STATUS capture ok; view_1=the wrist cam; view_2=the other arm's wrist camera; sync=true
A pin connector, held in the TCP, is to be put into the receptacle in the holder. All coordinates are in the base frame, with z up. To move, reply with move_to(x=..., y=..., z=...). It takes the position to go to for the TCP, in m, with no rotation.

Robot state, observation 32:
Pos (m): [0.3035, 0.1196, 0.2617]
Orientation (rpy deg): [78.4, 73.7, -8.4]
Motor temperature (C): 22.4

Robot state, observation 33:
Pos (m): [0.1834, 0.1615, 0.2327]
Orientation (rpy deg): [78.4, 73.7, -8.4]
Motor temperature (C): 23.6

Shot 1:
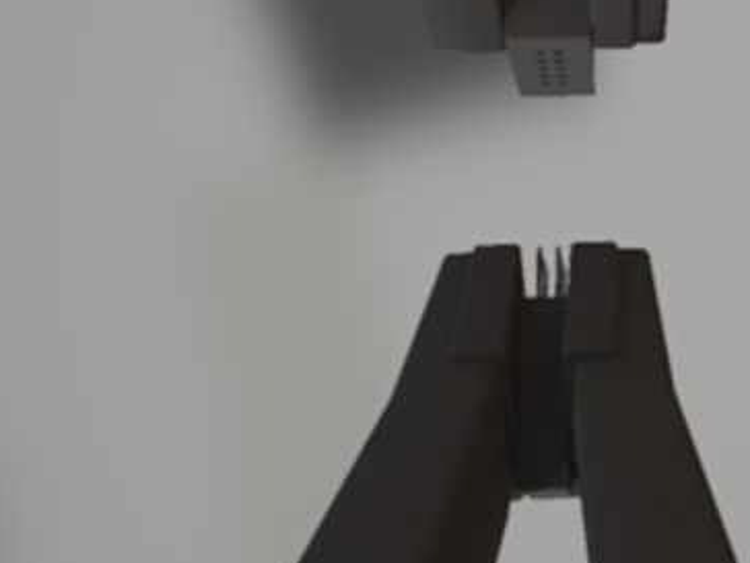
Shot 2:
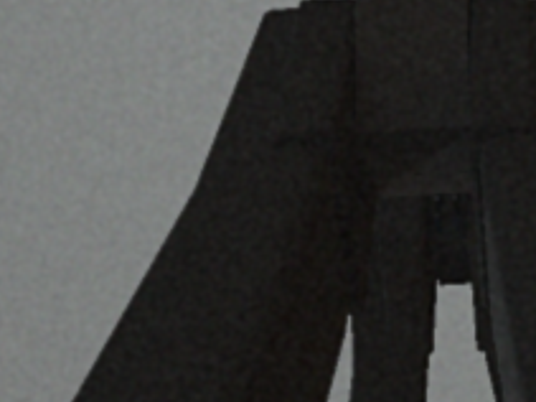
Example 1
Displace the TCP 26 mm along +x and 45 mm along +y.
move_to(x=0.2094, y=0.2065, z=0.2327)
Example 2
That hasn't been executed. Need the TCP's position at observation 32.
[0.3035, 0.1196, 0.2617]
